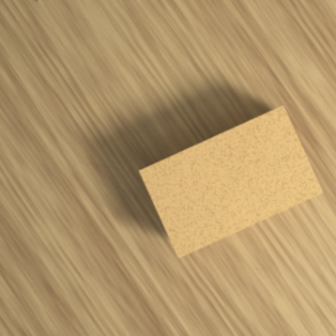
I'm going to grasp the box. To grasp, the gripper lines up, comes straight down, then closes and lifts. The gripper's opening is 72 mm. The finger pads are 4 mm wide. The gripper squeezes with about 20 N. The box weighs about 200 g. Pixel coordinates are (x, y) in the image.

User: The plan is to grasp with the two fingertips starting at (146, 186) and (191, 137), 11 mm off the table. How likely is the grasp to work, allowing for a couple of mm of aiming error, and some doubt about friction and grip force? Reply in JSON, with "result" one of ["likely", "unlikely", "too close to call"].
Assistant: {"result": "unlikely"}
